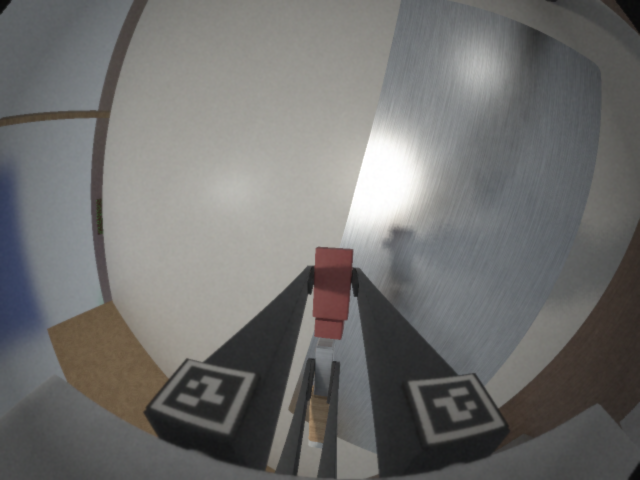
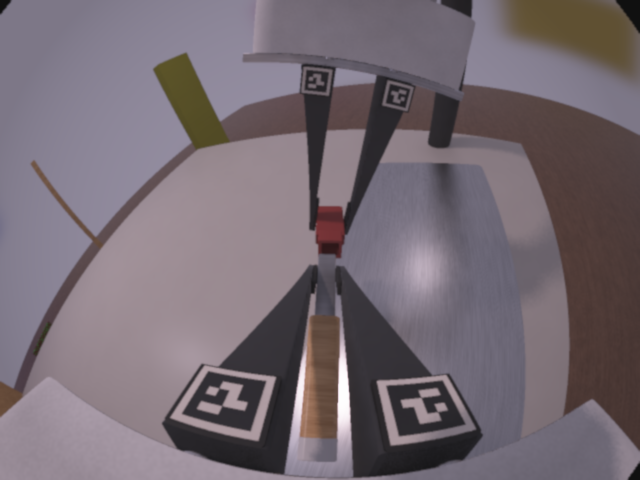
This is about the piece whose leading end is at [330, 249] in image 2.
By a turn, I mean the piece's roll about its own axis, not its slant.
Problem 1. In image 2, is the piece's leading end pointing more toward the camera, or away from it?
toward
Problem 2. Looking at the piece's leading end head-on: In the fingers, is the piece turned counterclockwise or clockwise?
counterclockwise
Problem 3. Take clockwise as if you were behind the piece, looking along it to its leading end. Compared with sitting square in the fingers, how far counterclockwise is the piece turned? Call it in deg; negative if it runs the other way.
-7.4
